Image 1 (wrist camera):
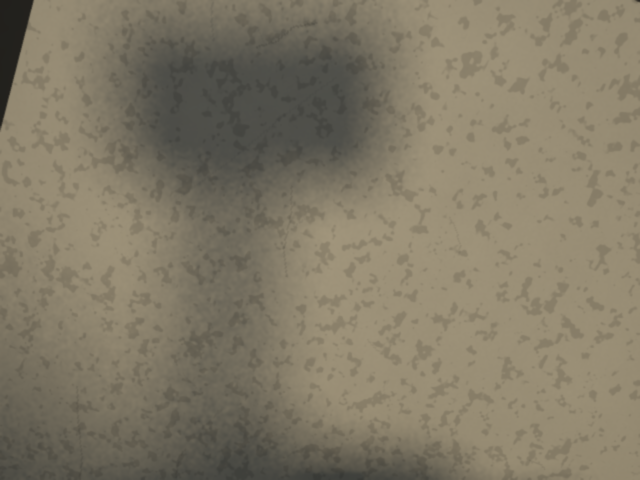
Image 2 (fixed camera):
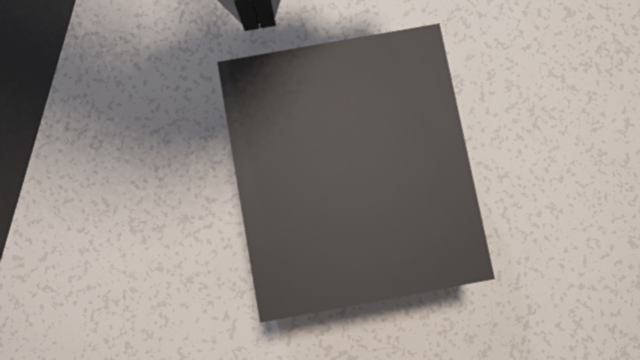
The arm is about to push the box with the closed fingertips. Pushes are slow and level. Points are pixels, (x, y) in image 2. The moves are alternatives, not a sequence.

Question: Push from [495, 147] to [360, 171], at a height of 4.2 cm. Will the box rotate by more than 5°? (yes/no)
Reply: no

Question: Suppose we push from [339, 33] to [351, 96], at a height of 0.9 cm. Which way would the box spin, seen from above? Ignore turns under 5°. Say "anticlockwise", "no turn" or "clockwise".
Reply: no turn

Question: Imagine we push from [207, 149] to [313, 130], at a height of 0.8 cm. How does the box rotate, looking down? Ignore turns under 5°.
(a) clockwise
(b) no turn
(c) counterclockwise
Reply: a

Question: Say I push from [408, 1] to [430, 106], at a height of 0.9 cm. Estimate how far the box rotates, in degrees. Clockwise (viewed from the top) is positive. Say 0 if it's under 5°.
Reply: 12

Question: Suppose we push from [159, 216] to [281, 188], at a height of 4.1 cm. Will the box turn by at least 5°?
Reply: No.

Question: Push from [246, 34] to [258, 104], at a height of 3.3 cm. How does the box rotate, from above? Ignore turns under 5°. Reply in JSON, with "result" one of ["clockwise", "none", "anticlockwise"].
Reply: {"result": "anticlockwise"}

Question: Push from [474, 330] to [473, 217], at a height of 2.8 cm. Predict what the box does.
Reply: It slides, and turns counterclockwise by about 15° (seen from above).

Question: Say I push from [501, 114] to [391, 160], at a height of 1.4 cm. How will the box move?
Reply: It slides along with almost no turn.

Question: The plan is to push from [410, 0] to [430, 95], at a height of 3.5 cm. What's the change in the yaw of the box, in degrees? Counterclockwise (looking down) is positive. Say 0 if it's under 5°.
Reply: -13
